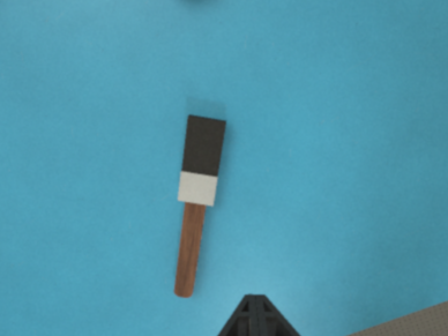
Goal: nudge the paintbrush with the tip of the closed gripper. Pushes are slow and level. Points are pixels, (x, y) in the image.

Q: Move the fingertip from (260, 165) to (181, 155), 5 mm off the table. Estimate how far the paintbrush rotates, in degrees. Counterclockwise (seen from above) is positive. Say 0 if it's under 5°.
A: 24
